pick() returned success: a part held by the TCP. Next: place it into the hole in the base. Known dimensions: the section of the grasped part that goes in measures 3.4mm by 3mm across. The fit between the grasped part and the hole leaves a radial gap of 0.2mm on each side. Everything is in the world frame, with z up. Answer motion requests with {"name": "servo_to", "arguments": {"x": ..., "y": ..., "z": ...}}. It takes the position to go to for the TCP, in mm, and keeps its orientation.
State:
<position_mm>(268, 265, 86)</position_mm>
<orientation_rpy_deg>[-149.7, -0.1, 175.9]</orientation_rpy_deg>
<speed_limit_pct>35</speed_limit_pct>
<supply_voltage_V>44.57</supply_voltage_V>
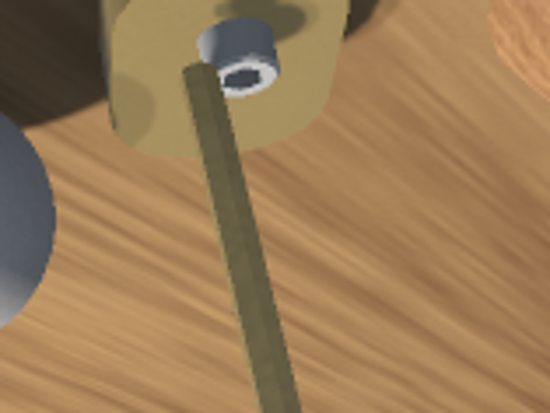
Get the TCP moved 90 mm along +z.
{"name": "servo_to", "arguments": {"x": 268, "y": 265, "z": 176}}

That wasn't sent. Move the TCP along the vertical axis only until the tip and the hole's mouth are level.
{"name": "servo_to", "arguments": {"x": 268, "y": 265, "z": 86}}
